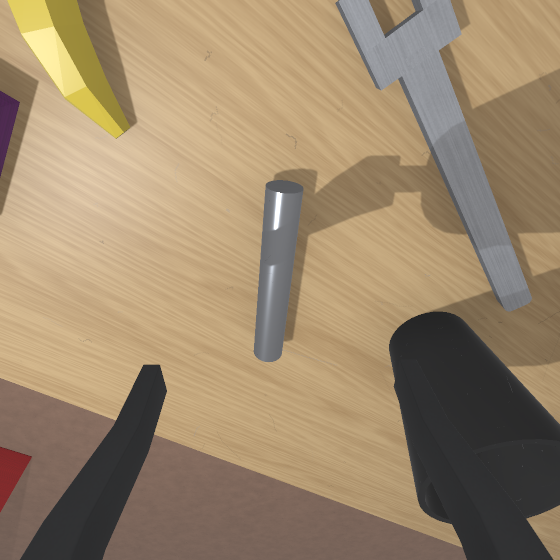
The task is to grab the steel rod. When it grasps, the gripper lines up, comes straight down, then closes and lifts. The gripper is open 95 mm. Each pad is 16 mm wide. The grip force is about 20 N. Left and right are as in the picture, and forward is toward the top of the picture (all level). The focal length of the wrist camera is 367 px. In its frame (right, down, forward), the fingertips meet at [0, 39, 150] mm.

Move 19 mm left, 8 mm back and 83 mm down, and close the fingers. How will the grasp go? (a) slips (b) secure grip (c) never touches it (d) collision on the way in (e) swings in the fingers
b
